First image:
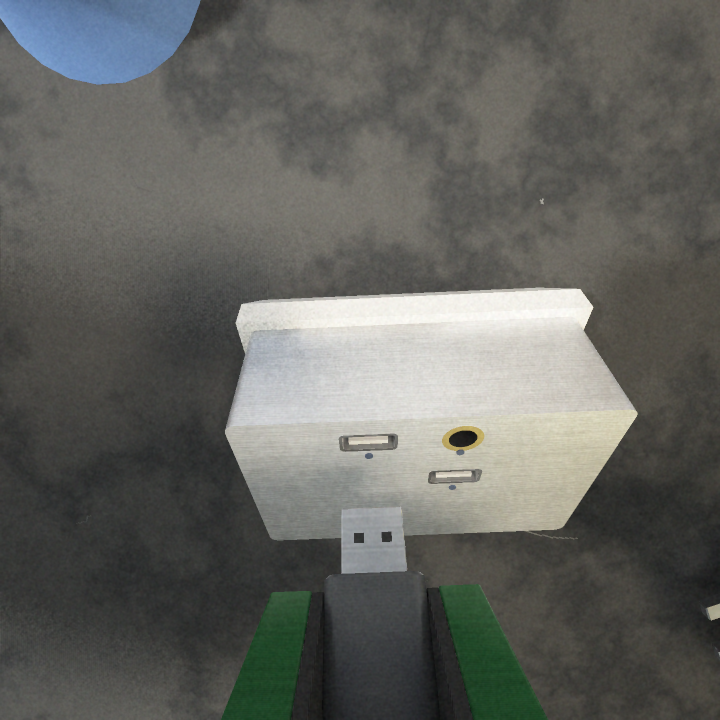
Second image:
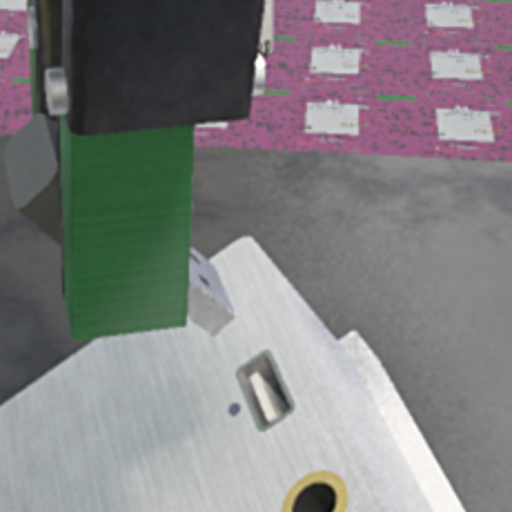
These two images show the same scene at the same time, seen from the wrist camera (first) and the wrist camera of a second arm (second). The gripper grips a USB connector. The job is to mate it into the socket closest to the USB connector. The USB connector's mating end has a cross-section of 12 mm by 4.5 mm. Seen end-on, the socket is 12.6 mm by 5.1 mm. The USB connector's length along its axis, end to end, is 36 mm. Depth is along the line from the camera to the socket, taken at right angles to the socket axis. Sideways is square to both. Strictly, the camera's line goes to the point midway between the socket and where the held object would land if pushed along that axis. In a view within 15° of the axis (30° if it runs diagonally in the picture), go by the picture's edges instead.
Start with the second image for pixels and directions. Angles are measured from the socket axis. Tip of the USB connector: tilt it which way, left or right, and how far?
9° to the left

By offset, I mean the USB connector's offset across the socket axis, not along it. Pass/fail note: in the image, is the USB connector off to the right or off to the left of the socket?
Off to the right
